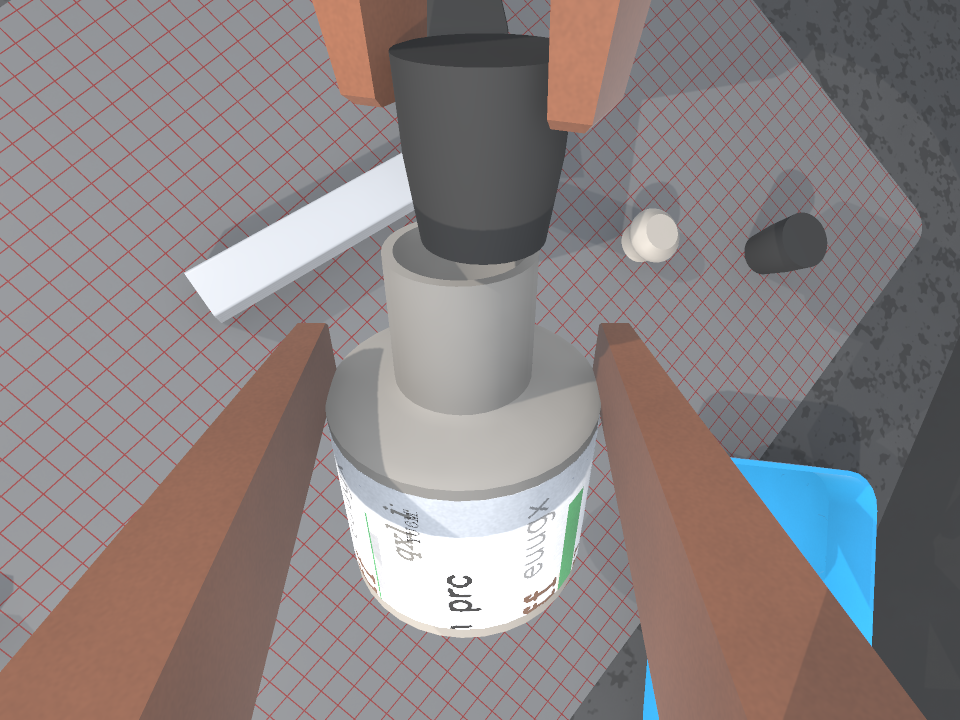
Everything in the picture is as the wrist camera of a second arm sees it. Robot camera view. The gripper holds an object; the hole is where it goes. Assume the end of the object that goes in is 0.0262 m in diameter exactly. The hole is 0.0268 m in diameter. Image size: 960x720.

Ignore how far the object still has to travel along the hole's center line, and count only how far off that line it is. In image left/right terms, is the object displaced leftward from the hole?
No

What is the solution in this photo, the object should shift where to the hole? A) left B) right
A

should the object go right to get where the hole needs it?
no

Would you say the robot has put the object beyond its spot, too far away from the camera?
No
